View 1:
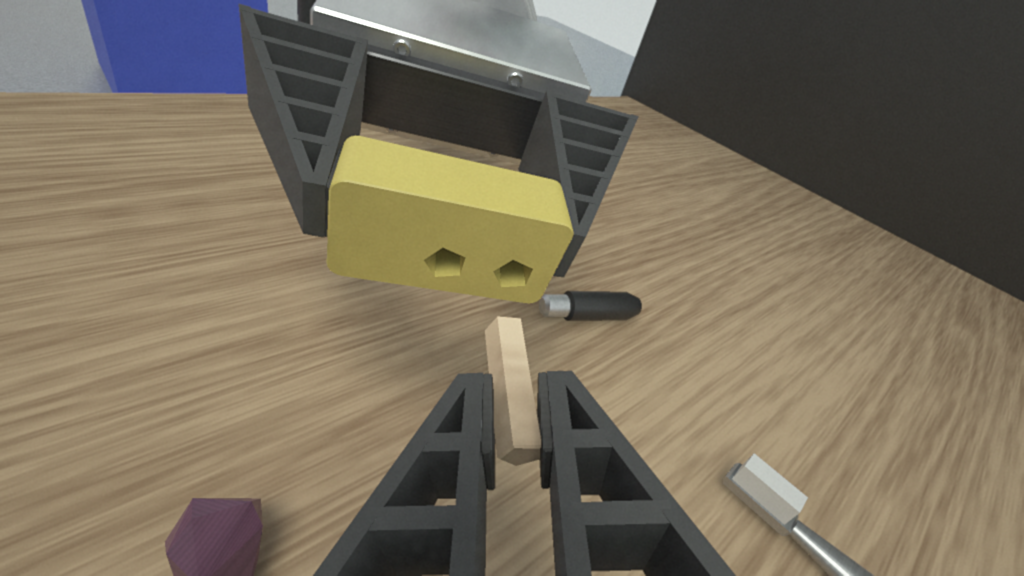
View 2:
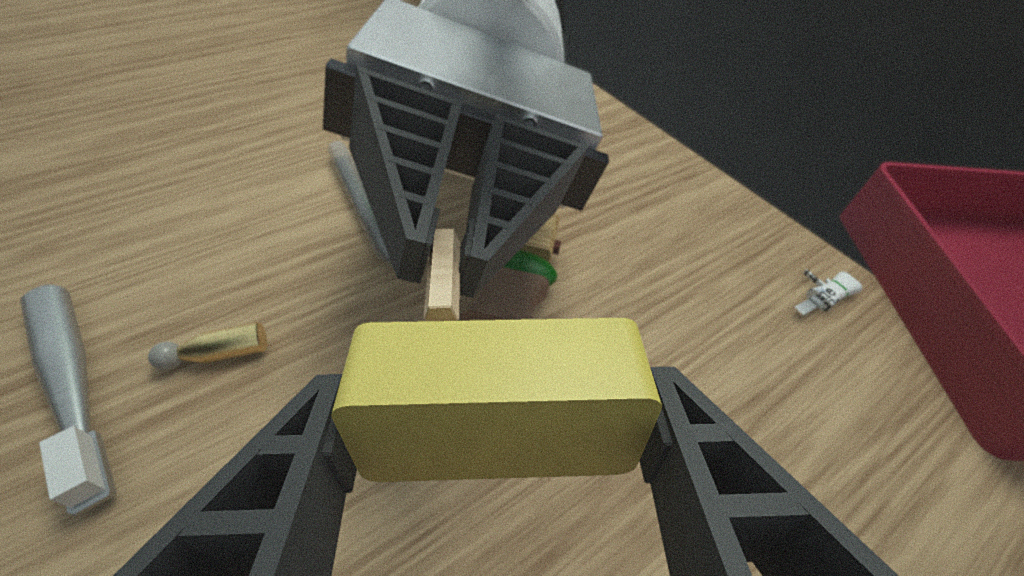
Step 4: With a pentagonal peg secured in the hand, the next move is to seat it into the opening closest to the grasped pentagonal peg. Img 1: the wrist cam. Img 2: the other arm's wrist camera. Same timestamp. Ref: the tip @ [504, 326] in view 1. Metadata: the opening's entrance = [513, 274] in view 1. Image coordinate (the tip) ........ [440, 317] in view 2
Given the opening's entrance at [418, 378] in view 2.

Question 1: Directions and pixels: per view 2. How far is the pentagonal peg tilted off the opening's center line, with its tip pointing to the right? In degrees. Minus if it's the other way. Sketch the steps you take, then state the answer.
Tip at [440, 317]
20 mm back along its center line: [444, 256]
If it were straight, that would be at [446, 257]
The difference has a component of 2.8 px to the left
At about 4.12 px/mm, that's 2.8 / 4.12 = 0.7 mm
Its tail end leans asin(0.7 / 20) = 2° that way, so its tip points to the right
=> 2
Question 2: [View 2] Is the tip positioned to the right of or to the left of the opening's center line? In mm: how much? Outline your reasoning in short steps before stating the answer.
Tip at [440, 317], opening at [418, 378]
Gap along the axis ≈ 15.6 mm
Pushed straight in, it lands at [434, 377]
Its miss has a component of 16.5 px to the right
Scale that way ≈ 5.31 px/mm
Offset = 16.5 / 5.31 = 3.1 mm
=> 3.1 mm right
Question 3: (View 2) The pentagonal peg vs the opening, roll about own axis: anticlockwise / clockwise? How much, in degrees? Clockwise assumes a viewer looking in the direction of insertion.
20° anticlockwise
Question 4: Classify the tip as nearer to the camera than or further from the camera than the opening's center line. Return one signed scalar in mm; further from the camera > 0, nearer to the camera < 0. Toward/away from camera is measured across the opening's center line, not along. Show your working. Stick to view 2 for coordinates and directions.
View 2: tip at [440, 317], opening at [418, 378]
View 1: tip at [504, 326], opening at [513, 274]
Let g be the gap along the axis, d the offset away from view 2's camera, and s the offset to the right in view 2
s ≈ 3.1 mm
In view 2 it looks 13.2 mm out along the axis: 0.82 g - 0.57 d + 0.01 s = 13.2
In view 1 it looks 10.1 mm out along the axis: 0.71 g + 0.69 d - 0.14 s = 10.1
Solving: g = 15.5 mm, d = -0.7 mm
=> -0.7
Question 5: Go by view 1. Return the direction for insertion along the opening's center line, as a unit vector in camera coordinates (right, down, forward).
[-0.08, -0.73, 0.68]
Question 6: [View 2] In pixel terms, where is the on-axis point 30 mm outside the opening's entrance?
[431, 273]
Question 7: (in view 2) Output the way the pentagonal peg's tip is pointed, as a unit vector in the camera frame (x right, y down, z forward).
[0.07, 0.71, -0.70]
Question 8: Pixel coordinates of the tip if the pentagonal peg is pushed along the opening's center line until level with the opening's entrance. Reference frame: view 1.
[499, 272]
